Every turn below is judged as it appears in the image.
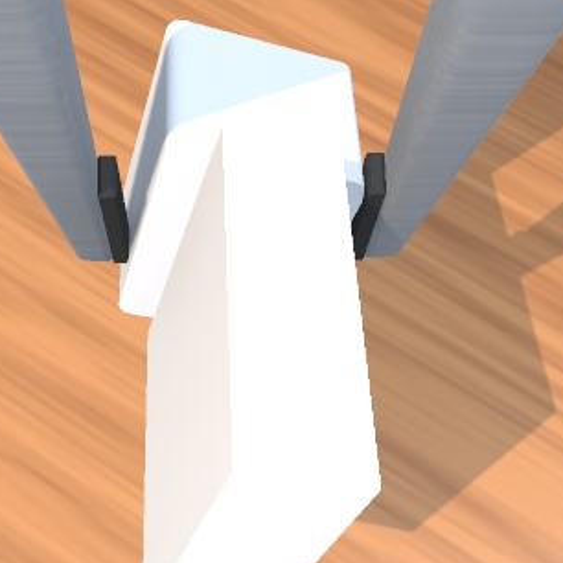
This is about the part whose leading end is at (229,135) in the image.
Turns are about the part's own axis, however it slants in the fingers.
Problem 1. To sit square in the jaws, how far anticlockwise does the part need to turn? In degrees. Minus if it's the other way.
16.6
